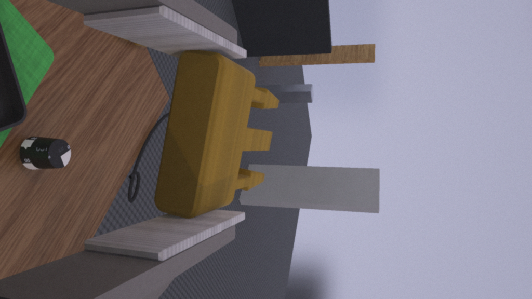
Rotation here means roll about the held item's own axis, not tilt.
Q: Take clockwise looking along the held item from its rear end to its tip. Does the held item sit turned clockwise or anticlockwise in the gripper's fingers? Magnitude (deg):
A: Clockwise, 10°

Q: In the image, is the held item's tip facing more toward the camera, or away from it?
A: Away

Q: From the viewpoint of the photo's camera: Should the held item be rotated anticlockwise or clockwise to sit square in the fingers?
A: Anticlockwise

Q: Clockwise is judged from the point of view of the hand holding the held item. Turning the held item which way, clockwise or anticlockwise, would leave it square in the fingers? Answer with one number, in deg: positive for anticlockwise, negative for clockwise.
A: 10
